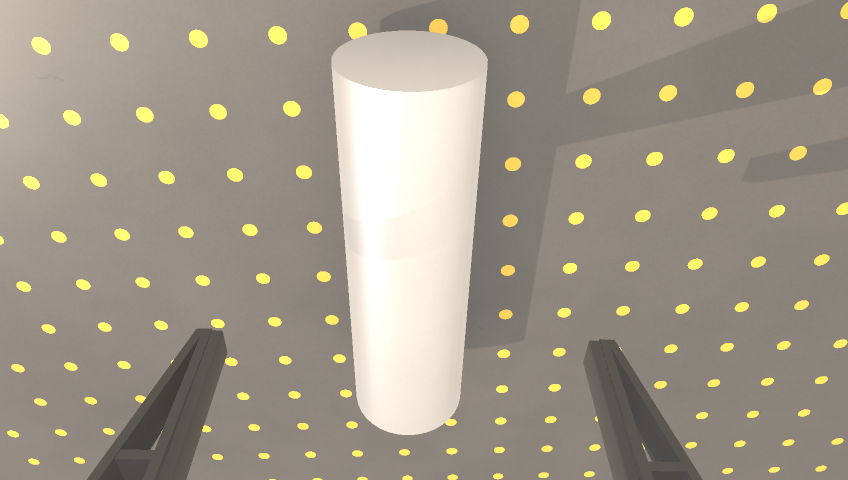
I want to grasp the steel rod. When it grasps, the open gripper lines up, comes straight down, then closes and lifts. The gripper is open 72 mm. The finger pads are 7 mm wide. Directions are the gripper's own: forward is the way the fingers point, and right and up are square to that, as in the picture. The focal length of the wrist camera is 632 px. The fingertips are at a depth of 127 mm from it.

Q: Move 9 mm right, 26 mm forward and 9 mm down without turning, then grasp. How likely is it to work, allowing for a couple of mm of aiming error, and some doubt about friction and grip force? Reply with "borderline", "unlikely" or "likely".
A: borderline
